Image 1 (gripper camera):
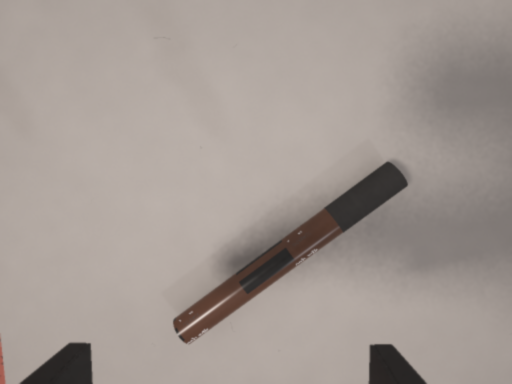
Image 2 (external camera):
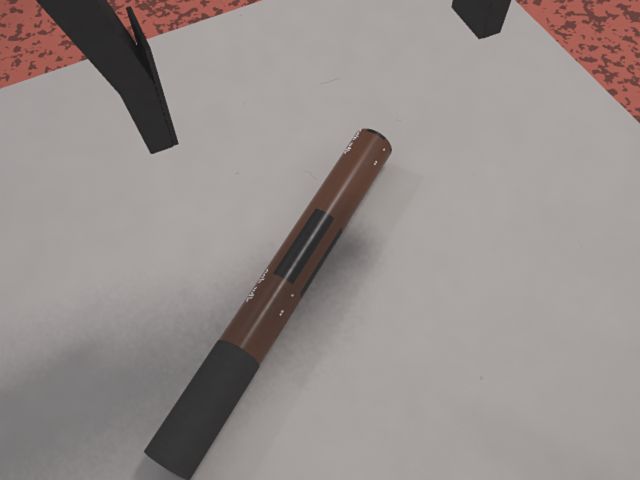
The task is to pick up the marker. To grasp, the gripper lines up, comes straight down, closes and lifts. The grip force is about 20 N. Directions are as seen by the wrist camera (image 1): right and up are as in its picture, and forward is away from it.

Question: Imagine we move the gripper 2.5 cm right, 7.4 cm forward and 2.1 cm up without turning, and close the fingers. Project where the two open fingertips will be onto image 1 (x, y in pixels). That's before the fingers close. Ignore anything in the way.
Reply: (204, 257) and (370, 257)

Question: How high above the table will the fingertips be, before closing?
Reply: 0.6 cm

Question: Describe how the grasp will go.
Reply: It's held firmly, and lifts cleanly.

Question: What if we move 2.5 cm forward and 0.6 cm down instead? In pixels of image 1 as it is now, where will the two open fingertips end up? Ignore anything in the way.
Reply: (122, 348) and (347, 350)

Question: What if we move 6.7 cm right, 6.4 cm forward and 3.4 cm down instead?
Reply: (284, 369) and (460, 370)

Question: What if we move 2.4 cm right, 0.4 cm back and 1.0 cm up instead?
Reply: (163, 338) and (452, 339)

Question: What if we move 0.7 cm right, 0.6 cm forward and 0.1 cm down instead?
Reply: (122, 359) and (384, 361)
